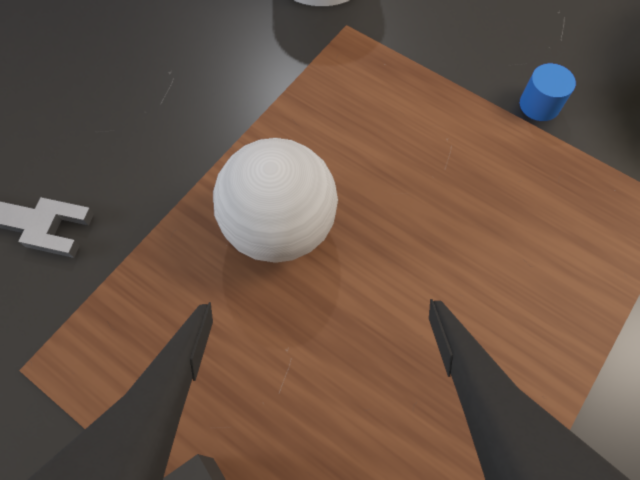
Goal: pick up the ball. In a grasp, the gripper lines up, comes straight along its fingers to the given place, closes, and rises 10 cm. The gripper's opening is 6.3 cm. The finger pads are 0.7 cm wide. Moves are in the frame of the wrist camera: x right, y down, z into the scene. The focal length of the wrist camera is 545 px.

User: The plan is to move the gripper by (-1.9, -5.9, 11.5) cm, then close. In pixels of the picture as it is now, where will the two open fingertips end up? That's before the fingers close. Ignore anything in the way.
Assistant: (219, 164) and (345, 162)

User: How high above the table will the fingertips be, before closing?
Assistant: 7.1 cm

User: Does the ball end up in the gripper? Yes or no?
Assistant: No

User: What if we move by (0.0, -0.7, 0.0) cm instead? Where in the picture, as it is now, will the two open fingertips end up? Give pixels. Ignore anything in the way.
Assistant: (212, 286) and (429, 283)

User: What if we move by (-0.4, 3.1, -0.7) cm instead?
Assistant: (192, 428) and (419, 424)
